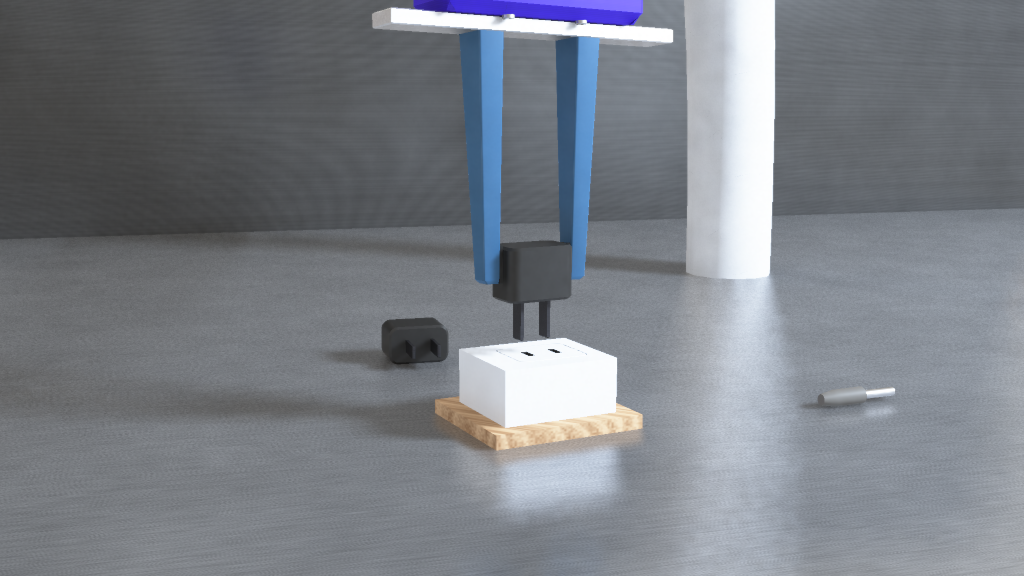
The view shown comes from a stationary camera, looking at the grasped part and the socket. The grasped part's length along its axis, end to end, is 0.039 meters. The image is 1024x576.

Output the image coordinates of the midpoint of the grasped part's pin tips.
(531, 338)
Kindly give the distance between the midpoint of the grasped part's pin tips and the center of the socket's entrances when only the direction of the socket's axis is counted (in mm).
6.5
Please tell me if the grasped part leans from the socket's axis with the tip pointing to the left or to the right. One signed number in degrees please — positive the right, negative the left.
0
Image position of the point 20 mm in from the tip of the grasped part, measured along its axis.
(531, 290)
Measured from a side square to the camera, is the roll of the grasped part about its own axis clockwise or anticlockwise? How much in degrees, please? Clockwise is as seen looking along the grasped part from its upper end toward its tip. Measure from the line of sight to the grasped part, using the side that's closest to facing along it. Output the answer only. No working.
32 degrees anticlockwise
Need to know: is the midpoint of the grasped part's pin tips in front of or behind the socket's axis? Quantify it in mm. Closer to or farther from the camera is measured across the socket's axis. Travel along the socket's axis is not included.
1.8 mm in front
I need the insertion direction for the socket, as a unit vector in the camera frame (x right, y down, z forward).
[-0.01, 0.99, 0.17]
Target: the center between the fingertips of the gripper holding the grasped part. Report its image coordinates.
(530, 281)
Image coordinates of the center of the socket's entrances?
(541, 352)
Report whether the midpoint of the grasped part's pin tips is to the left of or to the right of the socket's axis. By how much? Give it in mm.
4.2 mm left
